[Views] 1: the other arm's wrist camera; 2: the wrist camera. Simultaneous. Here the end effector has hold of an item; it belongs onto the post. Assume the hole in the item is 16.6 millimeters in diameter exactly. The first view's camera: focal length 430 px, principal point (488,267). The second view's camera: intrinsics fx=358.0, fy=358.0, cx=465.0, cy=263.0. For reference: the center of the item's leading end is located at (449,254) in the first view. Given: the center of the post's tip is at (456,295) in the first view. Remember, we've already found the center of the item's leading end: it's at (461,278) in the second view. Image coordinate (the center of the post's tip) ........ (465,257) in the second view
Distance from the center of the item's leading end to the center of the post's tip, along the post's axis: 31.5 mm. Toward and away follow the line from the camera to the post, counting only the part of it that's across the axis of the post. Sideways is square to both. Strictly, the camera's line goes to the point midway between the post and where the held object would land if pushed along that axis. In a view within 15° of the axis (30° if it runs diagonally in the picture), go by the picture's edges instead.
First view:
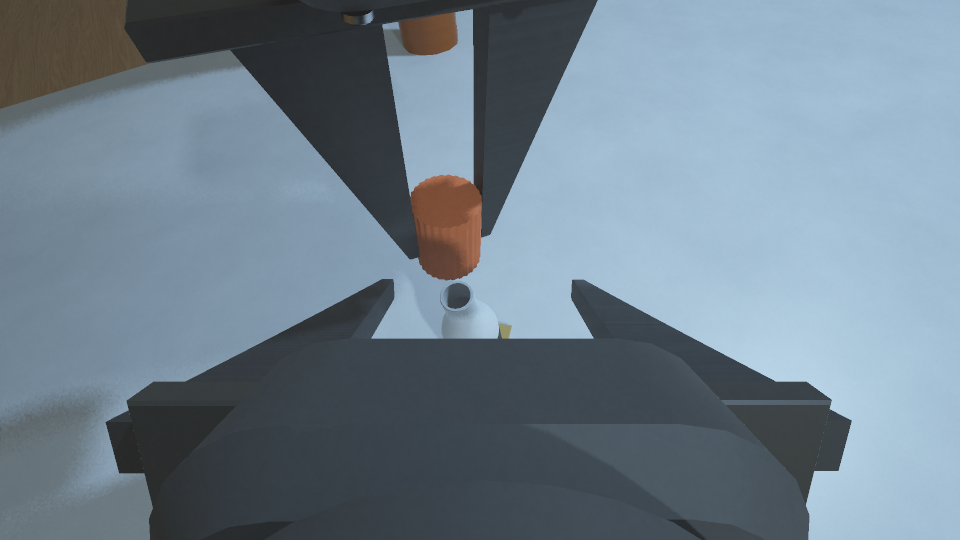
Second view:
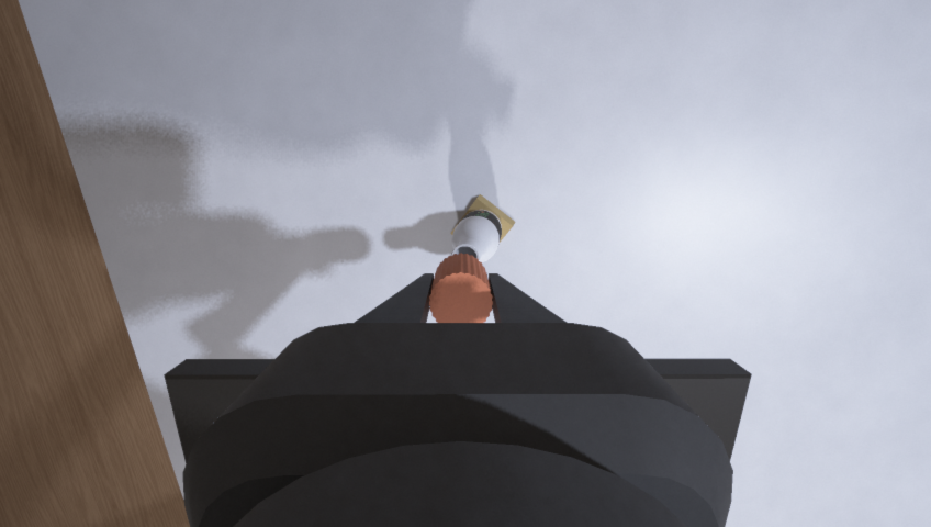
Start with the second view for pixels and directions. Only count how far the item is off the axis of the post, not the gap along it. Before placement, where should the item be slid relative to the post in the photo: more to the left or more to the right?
It should be slid more to the left.
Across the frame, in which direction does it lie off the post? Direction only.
right
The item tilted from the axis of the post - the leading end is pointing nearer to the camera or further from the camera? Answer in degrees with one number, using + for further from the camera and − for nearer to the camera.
6
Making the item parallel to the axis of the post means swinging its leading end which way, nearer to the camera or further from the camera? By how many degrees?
6 deg nearer
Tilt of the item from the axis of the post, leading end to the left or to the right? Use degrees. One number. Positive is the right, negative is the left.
-8
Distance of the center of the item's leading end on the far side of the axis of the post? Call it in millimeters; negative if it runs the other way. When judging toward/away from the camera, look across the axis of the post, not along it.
-2
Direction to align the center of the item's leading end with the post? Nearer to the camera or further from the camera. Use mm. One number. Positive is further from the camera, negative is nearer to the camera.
2
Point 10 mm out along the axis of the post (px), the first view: (452,285)
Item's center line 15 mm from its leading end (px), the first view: (447,227)
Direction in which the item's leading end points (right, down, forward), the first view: [-0.03, 0.57, 0.82]
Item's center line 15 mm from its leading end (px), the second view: (460,290)
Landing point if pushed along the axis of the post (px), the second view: (471,257)
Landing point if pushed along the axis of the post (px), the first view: (463,292)
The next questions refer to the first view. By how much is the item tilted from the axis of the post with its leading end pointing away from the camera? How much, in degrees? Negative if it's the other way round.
-2
